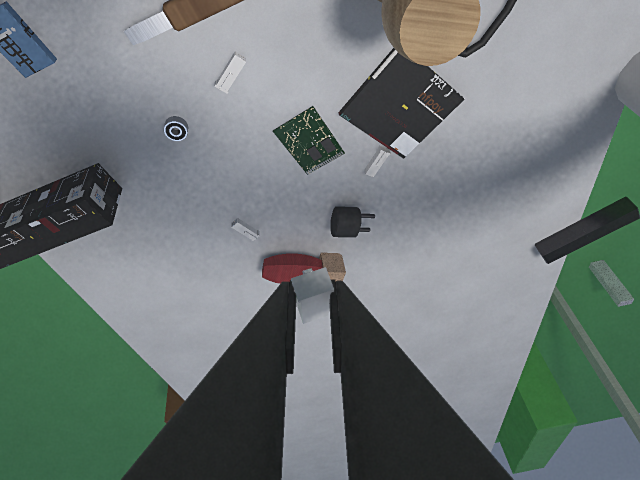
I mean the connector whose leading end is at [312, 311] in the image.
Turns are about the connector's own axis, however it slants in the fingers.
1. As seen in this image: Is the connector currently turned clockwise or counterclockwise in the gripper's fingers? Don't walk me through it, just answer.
counterclockwise

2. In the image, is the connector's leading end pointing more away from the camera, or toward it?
away

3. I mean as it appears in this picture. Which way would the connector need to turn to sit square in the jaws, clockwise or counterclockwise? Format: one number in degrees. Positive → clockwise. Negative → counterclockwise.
18

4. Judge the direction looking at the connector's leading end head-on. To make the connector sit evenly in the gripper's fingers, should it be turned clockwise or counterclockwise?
counterclockwise

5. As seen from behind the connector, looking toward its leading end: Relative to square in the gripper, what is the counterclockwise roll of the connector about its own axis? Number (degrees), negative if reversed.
18
